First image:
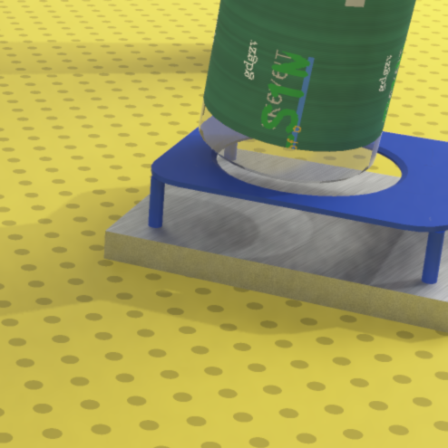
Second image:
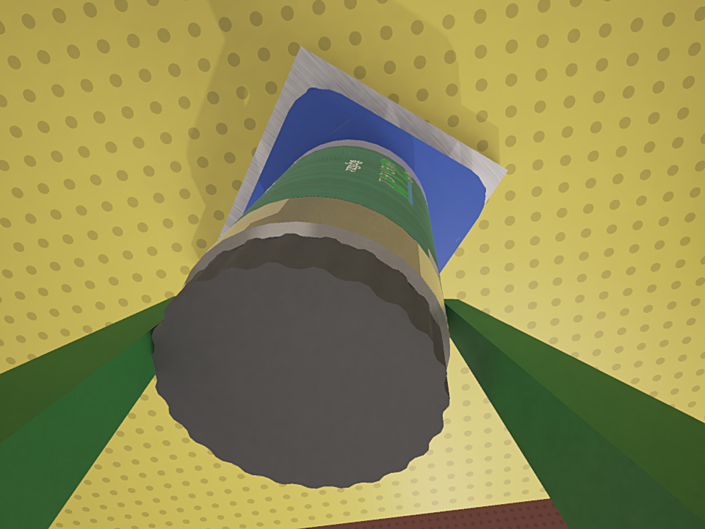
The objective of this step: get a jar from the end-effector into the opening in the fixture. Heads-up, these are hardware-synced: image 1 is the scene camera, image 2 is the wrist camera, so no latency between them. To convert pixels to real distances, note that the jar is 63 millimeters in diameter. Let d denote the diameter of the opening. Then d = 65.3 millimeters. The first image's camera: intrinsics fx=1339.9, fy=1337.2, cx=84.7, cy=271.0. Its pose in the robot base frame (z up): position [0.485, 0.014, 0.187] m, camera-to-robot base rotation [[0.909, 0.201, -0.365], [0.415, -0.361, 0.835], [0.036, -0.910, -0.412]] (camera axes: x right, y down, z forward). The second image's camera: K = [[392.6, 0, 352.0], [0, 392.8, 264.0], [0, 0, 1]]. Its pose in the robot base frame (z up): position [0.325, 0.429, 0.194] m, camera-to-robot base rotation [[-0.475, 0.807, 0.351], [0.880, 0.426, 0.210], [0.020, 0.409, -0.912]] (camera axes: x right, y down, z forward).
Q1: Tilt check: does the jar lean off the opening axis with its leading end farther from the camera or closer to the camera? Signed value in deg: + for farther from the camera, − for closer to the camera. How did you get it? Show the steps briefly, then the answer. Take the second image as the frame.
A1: If it were straight, the jar would be seen about 17° from end-on
It's seen about 22° from end-on
Its rear end leans 22 - 17 = 5° farther from the camera, so its leading end points closer to the camera
Answer: -5

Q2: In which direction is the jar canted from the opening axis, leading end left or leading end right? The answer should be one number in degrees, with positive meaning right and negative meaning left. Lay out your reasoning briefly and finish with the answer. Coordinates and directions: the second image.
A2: Leading end at (351, 216)
50 mm back along its center line: (333, 275)
If it were straight, that would be at (354, 265)
The difference has a component of 21.8 px left
At about 3.29 px/mm, that's 21.8 / 3.29 = 6.6 mm
Its rear end leans asin(6.6 / 50) = 8° that way, so its leading end points right
Answer: 8

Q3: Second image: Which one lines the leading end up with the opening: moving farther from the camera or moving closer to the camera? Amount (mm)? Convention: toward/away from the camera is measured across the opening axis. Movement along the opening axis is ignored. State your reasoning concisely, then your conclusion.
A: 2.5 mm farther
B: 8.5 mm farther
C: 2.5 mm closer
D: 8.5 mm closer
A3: The second image: leading end at (351, 216), opening at (347, 231)
The first image: leading end at (285, 143), opening at (308, 160)
Let g be the gap along the axis, d the offset away from the second image's camera, and s the offset to the right in the second image
s ≈ 1.9 mm
In the second image it looks -6.1 mm out along the axis: 0.33 g + 0.94 d - 0.02 s = -6.1
In the first image it looks 5.3 mm out along the axis: 0.95 g + 0.09 d + 0.31 s = 5.3
Solving: g = 5.8 mm, d = -8.5 mm
Answer: B
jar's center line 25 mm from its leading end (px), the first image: (299, 78)
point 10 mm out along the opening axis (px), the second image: (347, 239)
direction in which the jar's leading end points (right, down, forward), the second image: [0.11, -0.47, 0.88]
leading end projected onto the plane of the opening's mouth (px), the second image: (351, 212)
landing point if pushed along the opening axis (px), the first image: (284, 159)
